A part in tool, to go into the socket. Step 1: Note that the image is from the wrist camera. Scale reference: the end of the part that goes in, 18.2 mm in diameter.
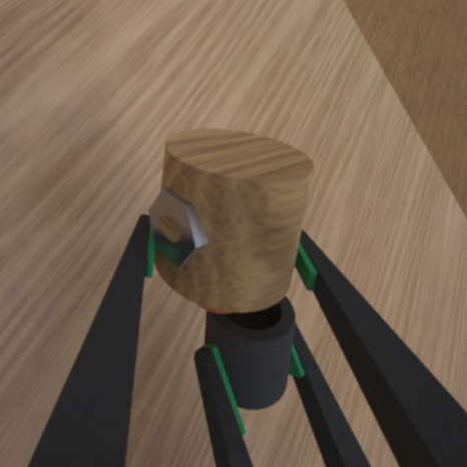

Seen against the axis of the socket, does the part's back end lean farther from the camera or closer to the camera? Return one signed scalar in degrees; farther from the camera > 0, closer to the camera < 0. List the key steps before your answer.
If it were straight, the part would be seen about 51° from end-on
It's seen about 52° from end-on
Its back end leans 52 - 51 = 1° farther from the camera, so its leading end points closer to the camera
Answer: 1
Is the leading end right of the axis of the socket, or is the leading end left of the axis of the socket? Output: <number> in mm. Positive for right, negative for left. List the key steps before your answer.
Leading end at (216,292), socket at (250,305)
Gap along the axis ≈ 4.0 mm
Pushed straight in, it lands at (215,303)
Its miss has a component of 35.0 px left
Scale that way ≈ 3.28 px/mm
Offset = 35.0 / 3.28 = 10.7 mm
Answer: -10.7
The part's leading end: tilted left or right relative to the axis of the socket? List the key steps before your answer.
Leading end at (216,292)
30 mm back along its center line: (229,203)
If it were straight, that would be at (223,203)
The difference has a component of 6.8 px right
At about 3.46 px/mm, that's 6.8 / 3.46 = 2.0 mm
Its back end leans asin(2.0 / 30) = 4° that way, so its leading end points left
Answer: Left
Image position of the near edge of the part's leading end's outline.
(213,312)
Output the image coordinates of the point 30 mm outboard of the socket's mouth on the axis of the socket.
(258,217)
